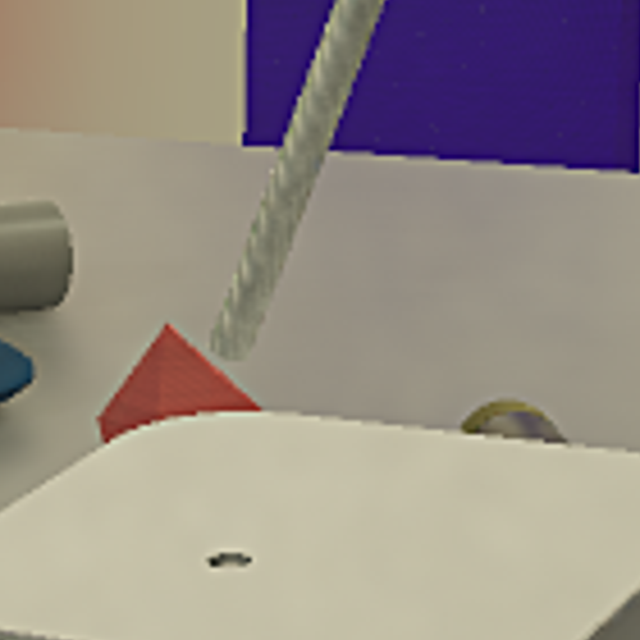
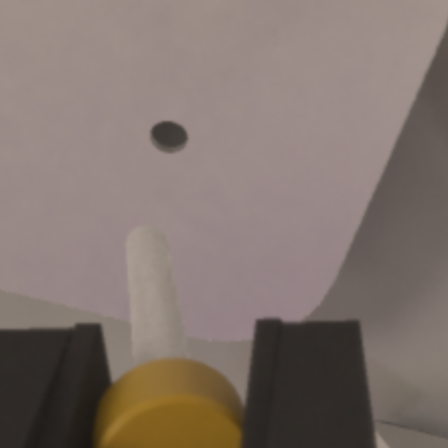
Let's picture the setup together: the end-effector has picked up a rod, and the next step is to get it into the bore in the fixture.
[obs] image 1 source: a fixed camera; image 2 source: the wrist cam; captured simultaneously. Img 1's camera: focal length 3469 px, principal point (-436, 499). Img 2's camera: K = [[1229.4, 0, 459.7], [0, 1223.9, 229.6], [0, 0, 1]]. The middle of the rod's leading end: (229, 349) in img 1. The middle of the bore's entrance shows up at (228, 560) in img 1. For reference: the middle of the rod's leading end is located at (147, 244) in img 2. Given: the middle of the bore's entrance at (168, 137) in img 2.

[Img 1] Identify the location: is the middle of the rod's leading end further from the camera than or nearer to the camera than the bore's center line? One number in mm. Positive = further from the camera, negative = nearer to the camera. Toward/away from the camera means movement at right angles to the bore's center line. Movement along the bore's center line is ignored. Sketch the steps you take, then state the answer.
Img 1: tip at (229, 349), bore at (228, 560)
Img 2: tip at (147, 244), bore at (168, 137)
Let g be the gap along the axis, d the offset away from img 1's camera, and s the offset to the right in img 1
s ≈ 1.0 mm
In img 1 it looks 26.9 mm out along the axis: 0.94 g + 0.35 d = 26.9
In img 2 it looks 0.4 mm across the axis (right is positive): -0.92 d - 0.39 s = 0.4
Solving: g = 28.9 mm, d = -0.9 mm
Final answer: -0.9
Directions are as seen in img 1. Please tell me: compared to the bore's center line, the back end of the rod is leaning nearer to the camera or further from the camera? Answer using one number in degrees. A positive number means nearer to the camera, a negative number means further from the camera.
14
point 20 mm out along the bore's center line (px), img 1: (223, 415)
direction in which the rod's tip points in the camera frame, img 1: [-0.20, 0.80, 0.57]
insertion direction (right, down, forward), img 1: [0.10, 0.94, 0.32]
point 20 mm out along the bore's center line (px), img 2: (151, 212)
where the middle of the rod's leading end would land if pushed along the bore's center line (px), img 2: (172, 130)
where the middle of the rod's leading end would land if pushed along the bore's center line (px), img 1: (237, 562)
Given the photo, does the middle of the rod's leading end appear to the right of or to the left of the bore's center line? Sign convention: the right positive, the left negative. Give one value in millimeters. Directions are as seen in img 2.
0.4
